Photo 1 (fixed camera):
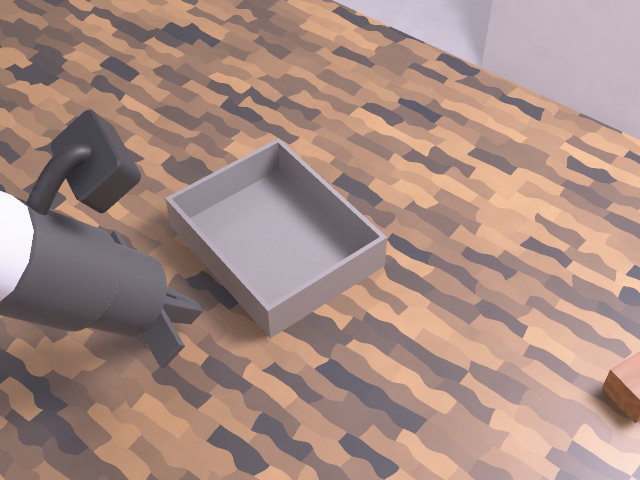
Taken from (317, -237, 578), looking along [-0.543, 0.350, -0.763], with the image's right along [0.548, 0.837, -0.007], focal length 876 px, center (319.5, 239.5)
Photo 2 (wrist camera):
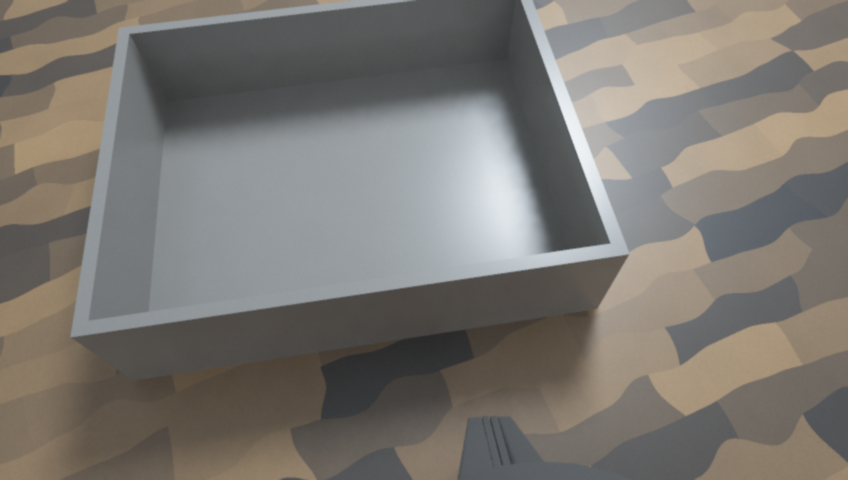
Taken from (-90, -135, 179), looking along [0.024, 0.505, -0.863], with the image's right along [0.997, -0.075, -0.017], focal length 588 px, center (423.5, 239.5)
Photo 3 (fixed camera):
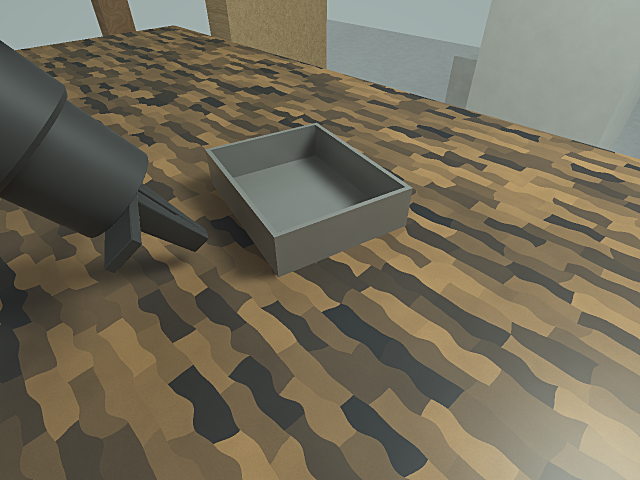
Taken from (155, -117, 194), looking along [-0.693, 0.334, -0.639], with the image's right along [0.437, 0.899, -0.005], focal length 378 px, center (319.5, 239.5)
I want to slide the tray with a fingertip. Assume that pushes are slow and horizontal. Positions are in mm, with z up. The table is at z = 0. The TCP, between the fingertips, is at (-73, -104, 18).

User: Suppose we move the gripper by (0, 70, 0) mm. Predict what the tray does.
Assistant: It slides, and turns counterclockwise by about 15° (seen from above).

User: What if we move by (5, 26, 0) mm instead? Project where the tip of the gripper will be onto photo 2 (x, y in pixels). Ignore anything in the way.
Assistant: (494, 345)
